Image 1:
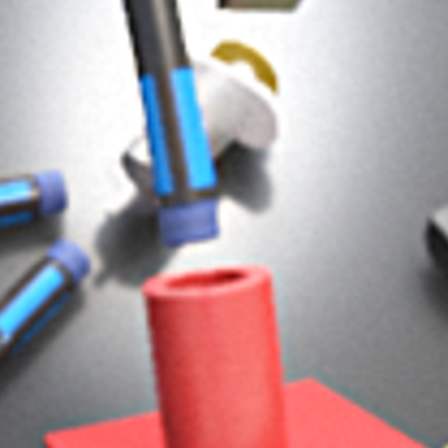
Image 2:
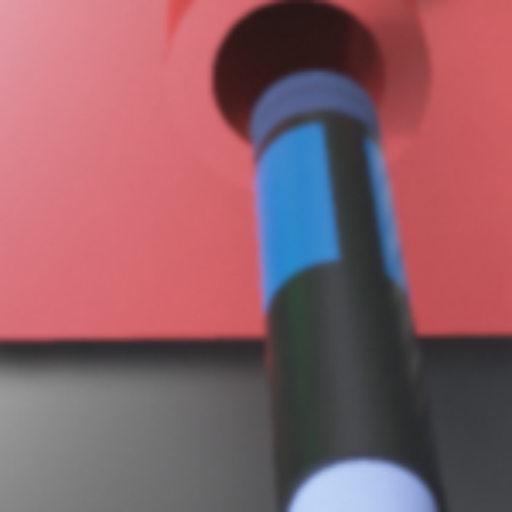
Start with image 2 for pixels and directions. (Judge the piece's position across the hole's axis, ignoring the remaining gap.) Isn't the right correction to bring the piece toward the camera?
Yes
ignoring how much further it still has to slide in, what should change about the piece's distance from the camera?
make it closer
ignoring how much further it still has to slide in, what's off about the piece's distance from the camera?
it's too far
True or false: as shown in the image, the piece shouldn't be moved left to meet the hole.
False
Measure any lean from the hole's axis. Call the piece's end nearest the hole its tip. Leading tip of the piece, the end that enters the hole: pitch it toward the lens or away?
Away
